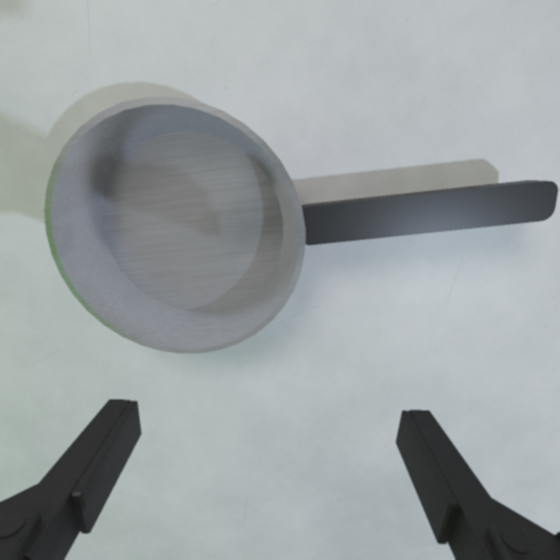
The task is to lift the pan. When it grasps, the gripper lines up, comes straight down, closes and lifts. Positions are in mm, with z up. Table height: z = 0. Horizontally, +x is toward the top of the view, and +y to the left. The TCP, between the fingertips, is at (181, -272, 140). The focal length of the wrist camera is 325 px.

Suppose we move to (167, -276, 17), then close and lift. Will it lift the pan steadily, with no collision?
No

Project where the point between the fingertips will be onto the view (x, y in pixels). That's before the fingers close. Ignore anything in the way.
(280, 303)

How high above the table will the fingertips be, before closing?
17 mm

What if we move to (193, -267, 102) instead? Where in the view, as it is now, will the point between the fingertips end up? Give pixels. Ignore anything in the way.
(259, 327)

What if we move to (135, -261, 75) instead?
(254, 401)
